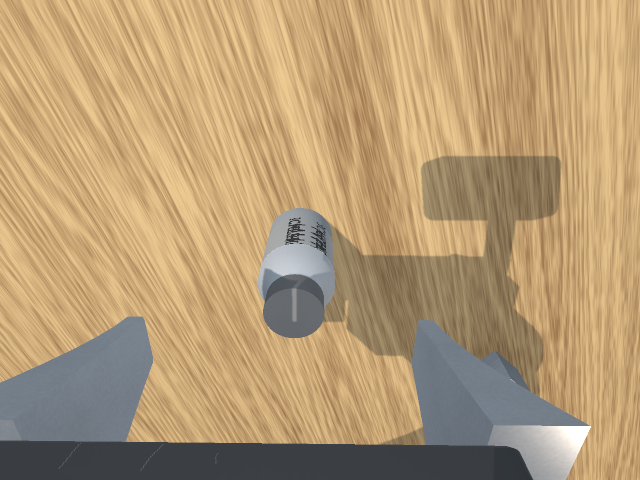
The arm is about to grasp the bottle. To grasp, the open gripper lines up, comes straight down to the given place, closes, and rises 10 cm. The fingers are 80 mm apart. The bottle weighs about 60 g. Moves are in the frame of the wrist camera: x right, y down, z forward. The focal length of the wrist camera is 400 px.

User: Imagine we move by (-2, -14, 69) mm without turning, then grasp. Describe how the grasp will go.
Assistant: It's held firmly, and lifts cleanly.

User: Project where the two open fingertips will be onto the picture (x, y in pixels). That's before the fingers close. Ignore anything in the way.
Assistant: (206, 272) and (375, 274)

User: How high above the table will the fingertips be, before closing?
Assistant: 66 mm

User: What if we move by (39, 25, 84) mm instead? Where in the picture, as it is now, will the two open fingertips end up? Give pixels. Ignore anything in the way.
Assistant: (296, 346) and (452, 348)

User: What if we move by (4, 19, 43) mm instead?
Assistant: (203, 358) and (399, 361)

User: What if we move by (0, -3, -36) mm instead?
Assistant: (76, 366) and (454, 370)

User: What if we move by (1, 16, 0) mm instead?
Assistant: (152, 392) and (418, 395)

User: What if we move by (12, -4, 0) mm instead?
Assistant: (189, 327) and (455, 330)

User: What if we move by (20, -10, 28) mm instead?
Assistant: (234, 292) and (450, 295)

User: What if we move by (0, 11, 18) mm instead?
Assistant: (170, 358) and (402, 361)

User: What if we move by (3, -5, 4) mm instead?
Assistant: (165, 319) and (422, 323)
